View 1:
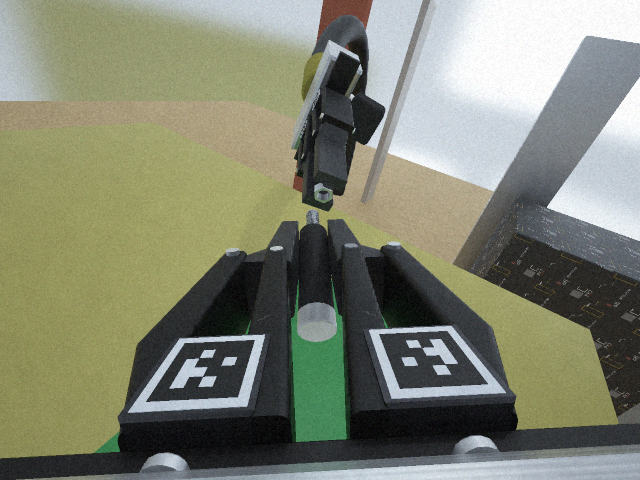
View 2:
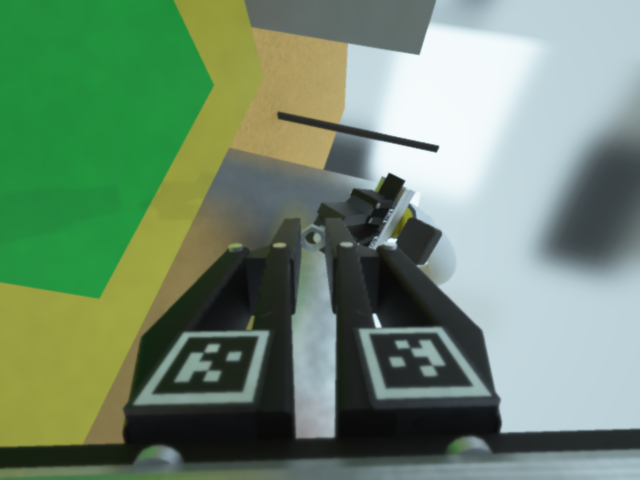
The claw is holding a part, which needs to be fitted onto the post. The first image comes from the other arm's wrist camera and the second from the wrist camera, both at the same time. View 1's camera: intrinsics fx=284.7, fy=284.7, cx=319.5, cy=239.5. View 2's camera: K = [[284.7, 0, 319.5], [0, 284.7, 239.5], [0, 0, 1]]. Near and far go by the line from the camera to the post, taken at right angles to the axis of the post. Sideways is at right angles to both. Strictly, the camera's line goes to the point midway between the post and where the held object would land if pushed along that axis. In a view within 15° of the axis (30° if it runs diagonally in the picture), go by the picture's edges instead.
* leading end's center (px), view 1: (323, 195)
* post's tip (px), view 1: (312, 214)
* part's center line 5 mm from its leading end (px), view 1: (323, 191)
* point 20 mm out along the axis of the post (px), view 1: (311, 197)
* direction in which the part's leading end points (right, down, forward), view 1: [0.00, 0.73, -0.68]
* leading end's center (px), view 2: (313, 236)
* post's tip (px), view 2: (319, 238)
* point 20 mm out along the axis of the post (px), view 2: (315, 247)
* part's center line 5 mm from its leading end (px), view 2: (313, 239)
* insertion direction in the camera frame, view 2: [0.10, -0.29, 0.95]
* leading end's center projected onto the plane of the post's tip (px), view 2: (318, 224)
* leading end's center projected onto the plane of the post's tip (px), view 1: (325, 219)
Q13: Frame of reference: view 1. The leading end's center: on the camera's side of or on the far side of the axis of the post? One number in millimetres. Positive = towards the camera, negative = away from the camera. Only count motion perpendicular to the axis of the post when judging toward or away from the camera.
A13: -5
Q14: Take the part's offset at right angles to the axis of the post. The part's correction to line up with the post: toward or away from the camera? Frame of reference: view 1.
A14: Toward
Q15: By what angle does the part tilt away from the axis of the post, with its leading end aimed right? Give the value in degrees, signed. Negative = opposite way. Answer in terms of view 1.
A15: -3
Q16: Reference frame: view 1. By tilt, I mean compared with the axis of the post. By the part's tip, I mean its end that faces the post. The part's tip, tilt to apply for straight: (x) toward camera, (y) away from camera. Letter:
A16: x
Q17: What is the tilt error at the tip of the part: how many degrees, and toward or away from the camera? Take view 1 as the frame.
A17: 7° away from the camera
